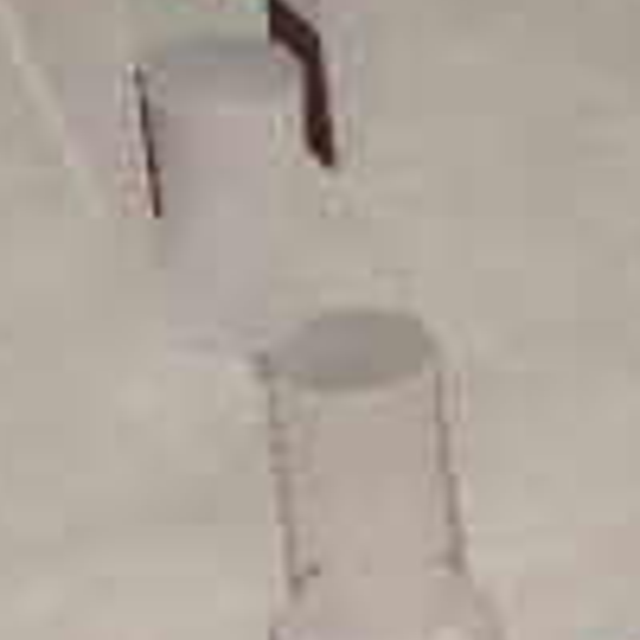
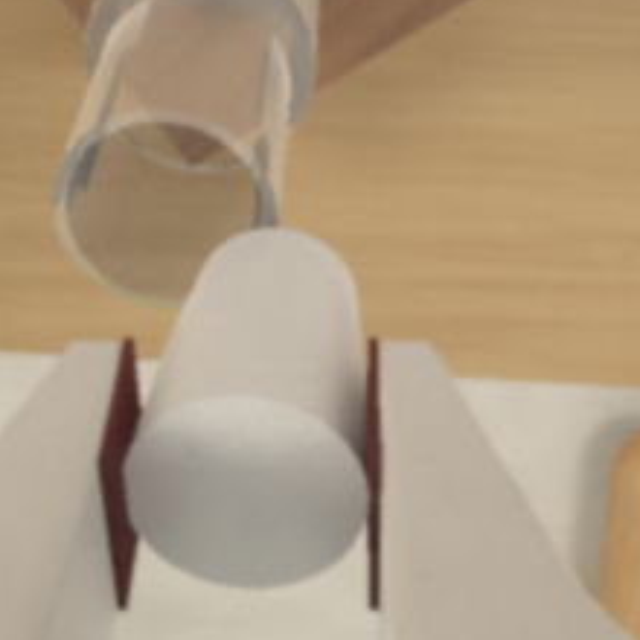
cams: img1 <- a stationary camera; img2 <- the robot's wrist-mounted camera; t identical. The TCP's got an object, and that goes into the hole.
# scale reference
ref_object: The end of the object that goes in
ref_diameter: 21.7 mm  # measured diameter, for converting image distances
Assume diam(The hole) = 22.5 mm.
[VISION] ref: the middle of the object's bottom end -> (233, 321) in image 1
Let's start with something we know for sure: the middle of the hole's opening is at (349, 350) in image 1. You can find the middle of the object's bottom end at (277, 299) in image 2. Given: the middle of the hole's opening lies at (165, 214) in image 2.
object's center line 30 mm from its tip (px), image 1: (215, 114)
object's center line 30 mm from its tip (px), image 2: (251, 459)
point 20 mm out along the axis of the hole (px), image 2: (143, 310)
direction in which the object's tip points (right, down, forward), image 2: [0.05, -0.59, 0.80]
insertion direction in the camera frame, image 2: [0.01, -0.61, 0.79]
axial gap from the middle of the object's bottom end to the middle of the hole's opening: 4 mm
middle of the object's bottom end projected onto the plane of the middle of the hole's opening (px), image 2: (278, 281)
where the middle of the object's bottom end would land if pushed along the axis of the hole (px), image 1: (237, 346)
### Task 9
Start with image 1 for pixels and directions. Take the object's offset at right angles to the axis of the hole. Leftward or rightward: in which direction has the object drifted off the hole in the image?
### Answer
Leftward
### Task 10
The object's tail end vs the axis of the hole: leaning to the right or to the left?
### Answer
right
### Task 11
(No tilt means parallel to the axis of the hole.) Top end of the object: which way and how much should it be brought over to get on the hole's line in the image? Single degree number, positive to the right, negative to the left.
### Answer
-2°
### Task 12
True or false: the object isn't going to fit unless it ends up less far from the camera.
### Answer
True
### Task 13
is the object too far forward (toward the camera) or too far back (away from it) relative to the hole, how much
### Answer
too far back, 5 mm
